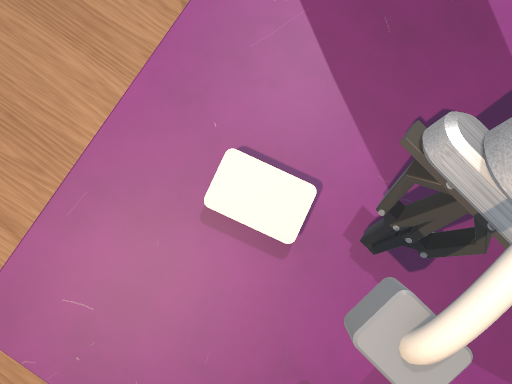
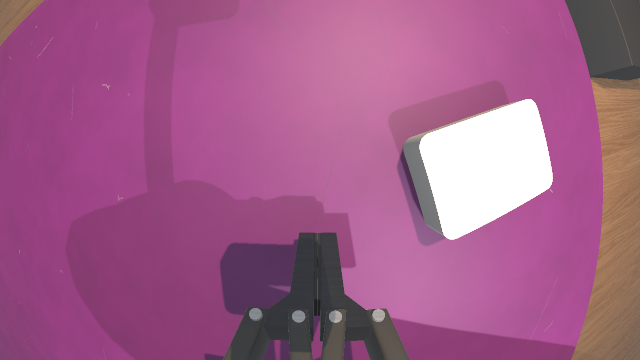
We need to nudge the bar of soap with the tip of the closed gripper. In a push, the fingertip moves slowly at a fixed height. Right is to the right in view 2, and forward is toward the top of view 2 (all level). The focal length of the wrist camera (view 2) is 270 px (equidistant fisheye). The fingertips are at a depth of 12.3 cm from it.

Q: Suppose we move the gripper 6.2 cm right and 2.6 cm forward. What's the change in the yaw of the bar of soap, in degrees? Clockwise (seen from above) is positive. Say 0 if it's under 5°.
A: 0

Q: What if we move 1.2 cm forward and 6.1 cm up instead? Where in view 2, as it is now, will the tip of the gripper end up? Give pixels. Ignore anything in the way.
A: [316, 274]

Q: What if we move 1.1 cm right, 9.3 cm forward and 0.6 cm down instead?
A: [339, 51]
